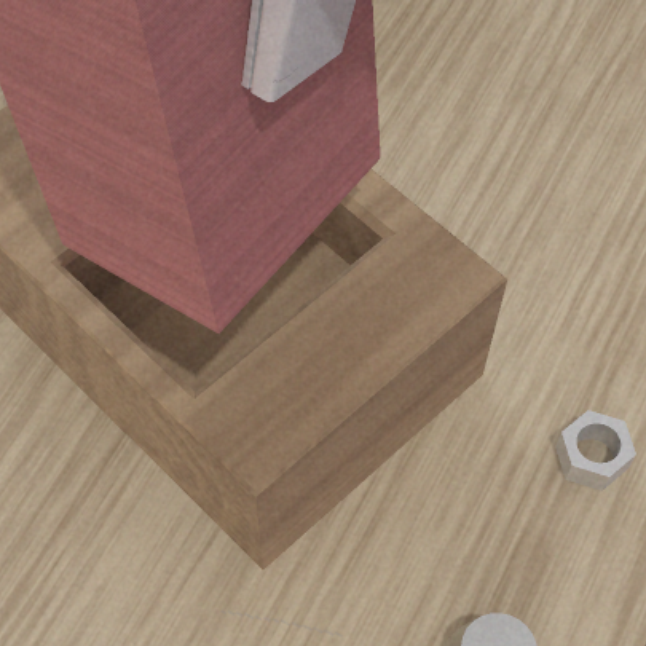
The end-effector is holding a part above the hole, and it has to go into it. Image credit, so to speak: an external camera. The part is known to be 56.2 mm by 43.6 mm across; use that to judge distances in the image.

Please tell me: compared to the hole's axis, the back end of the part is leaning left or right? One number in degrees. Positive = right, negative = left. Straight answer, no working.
-4.4
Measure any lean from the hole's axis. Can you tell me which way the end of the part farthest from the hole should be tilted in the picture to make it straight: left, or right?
Right
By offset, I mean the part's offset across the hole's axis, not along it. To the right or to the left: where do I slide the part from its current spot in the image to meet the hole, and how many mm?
To the left, 0.9 mm
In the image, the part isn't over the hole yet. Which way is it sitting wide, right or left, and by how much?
Right, 0.9 mm
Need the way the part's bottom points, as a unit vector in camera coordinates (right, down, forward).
[0.11, 0.50, 0.86]
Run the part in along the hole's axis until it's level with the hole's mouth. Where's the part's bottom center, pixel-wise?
(227, 251)
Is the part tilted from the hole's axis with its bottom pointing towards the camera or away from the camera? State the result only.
Towards
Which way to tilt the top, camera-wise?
Toward the camera.
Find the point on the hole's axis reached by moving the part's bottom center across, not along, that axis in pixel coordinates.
(218, 200)
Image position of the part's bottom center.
(223, 204)
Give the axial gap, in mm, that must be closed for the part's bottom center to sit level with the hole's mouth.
17.4 mm
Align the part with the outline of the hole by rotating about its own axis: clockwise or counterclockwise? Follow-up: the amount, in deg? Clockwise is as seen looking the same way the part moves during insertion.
9.4 deg clockwise
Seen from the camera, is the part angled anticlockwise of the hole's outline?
Yes
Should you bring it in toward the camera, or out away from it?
Out away from it
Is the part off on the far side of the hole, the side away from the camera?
No
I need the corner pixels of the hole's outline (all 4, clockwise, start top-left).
(62, 262), (249, 122), (383, 233), (194, 387)
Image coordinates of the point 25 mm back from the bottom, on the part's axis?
(204, 117)
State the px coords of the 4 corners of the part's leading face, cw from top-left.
(69, 246), (226, 92), (374, 162), (218, 331)
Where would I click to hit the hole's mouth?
(223, 247)
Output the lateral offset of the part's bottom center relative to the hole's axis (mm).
1.5
